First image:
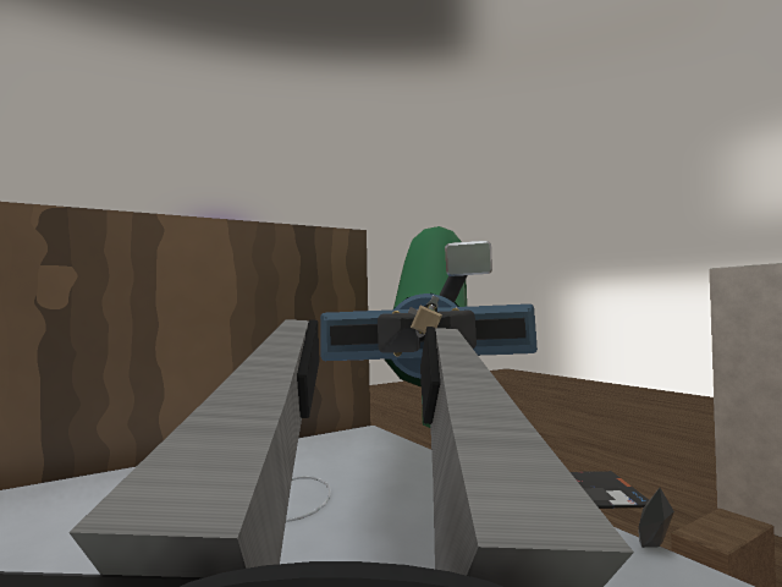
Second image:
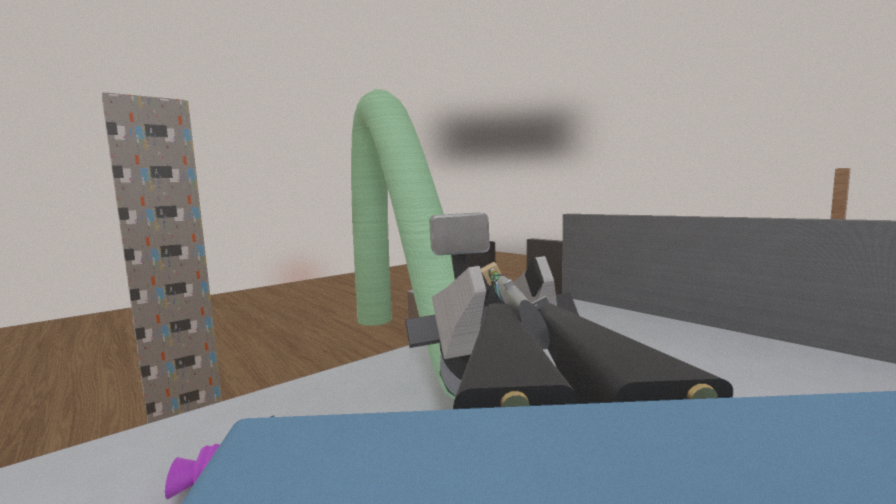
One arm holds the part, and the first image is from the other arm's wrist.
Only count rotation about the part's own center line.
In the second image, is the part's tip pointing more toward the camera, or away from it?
away
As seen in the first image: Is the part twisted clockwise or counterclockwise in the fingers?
clockwise
